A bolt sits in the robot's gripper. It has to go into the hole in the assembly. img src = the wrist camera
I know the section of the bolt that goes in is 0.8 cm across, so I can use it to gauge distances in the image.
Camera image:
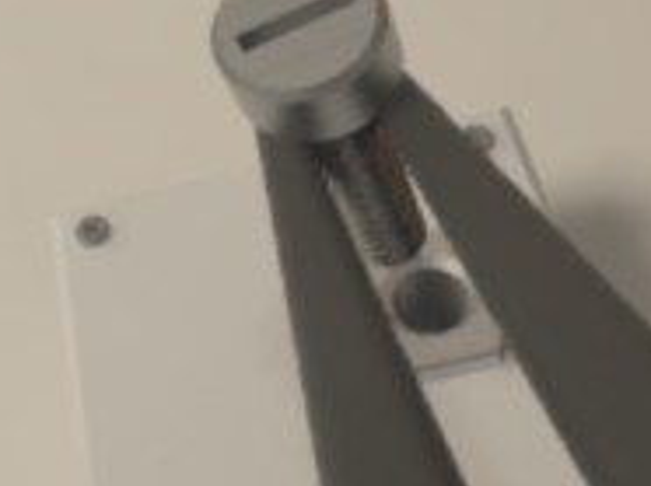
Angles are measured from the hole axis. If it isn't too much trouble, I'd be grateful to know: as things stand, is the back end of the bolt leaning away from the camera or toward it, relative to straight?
Toward
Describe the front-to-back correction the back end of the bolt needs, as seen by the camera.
Leaning away from the camera
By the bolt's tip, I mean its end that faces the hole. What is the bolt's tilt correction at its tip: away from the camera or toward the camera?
The tip needs 8° toward the camera.
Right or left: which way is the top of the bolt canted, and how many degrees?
Left, 6 degrees
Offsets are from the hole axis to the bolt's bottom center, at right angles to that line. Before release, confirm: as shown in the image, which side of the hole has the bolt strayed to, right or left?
Left
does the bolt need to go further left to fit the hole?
no
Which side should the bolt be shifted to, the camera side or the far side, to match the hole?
The far side, 6 mm.
